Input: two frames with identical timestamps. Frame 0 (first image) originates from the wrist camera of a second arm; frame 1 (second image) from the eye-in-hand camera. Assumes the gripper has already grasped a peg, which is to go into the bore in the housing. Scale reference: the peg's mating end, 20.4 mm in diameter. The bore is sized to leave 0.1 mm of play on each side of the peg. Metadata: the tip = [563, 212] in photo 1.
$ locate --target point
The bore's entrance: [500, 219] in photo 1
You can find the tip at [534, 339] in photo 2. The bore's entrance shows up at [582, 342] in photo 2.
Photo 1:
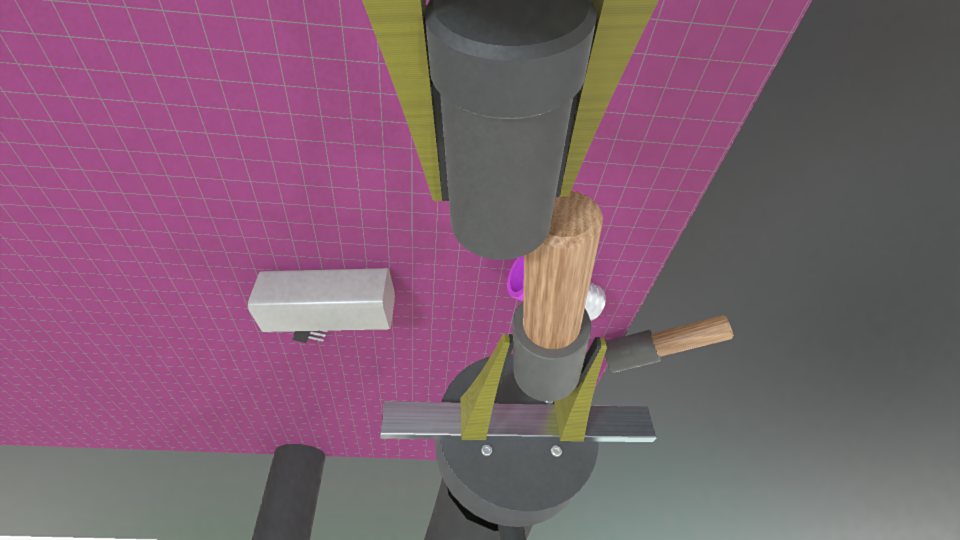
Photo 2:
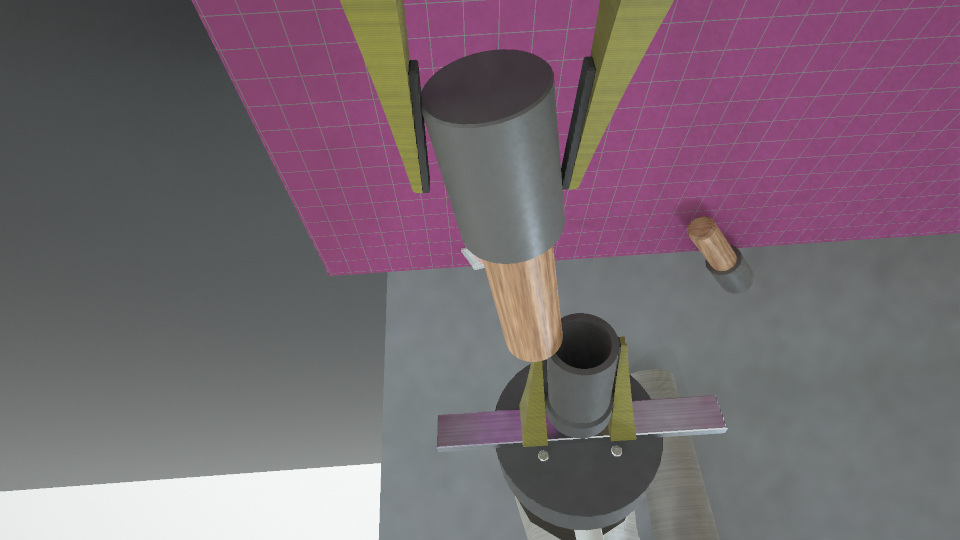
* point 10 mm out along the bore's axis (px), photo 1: [499, 243]
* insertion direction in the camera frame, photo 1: [-0.02, -0.57, -0.82]
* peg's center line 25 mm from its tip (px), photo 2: [526, 299]
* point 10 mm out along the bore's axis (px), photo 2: [583, 327]
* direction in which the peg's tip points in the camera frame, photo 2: [0.19, 0.63, 0.75]
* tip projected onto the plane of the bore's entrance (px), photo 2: [534, 340]
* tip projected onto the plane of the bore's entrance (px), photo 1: [564, 209]
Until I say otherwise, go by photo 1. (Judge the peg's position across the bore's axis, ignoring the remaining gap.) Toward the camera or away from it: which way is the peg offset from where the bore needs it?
Away
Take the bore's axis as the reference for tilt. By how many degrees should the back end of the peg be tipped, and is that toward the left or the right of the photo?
3°, toward the left.
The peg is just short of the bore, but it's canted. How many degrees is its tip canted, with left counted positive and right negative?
+3°
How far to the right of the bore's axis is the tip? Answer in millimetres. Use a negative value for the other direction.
15.9
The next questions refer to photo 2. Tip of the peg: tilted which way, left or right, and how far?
3° to the right
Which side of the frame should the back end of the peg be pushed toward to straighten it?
Right
